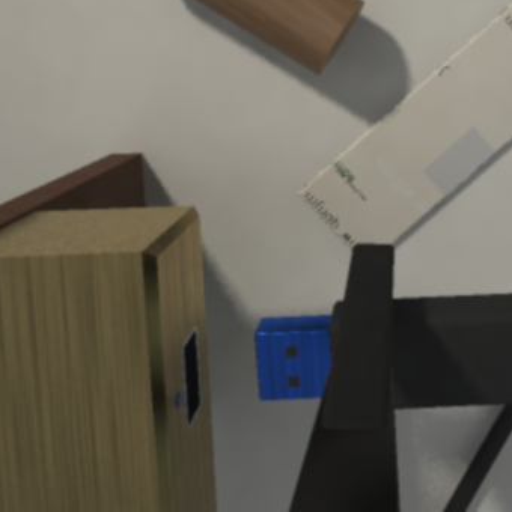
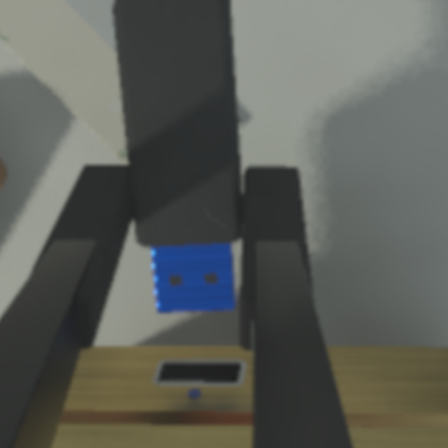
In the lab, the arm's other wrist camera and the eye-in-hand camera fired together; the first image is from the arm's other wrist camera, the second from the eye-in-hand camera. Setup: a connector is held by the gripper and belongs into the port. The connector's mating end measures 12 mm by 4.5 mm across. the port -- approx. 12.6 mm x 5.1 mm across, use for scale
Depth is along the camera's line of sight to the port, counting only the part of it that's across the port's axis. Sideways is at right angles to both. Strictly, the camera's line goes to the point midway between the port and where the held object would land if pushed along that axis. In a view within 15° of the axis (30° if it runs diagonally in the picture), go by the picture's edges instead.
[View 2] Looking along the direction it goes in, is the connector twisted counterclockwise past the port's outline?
Yes.
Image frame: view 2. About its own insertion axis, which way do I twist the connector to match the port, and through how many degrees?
Clockwise, through 5 degrees.
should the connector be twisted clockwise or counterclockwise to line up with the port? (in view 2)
clockwise
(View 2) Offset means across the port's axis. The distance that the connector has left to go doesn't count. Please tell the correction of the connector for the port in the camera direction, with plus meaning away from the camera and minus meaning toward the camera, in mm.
-3.5 mm
